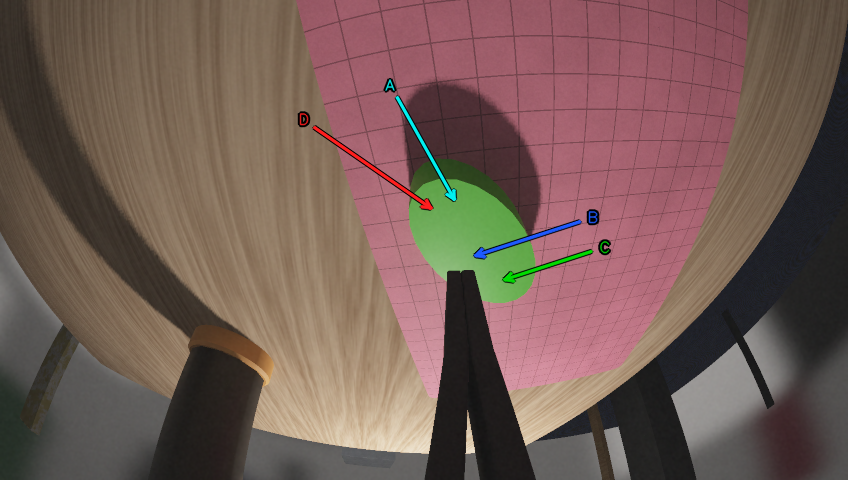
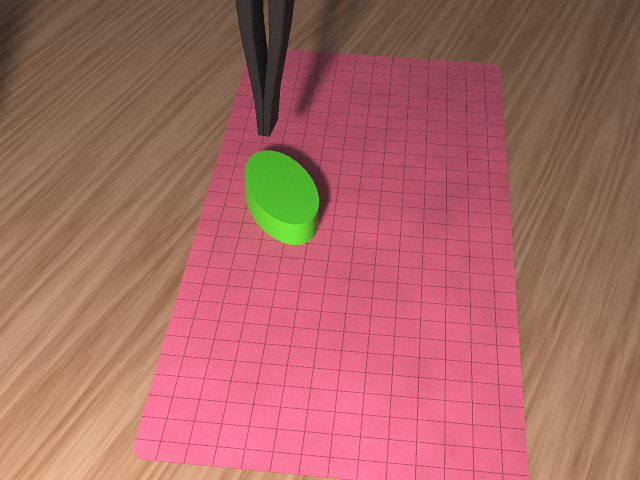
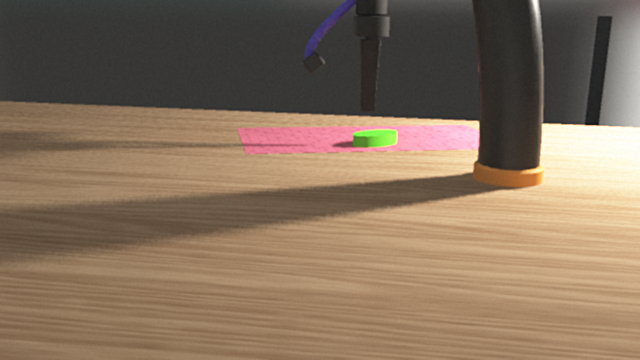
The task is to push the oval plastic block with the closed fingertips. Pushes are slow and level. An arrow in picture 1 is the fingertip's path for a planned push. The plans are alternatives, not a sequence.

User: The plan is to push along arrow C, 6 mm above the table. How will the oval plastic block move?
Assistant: It slides, and turns clockwise by about 15° (seen from above).

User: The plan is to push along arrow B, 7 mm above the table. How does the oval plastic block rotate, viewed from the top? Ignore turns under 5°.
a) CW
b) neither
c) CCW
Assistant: a
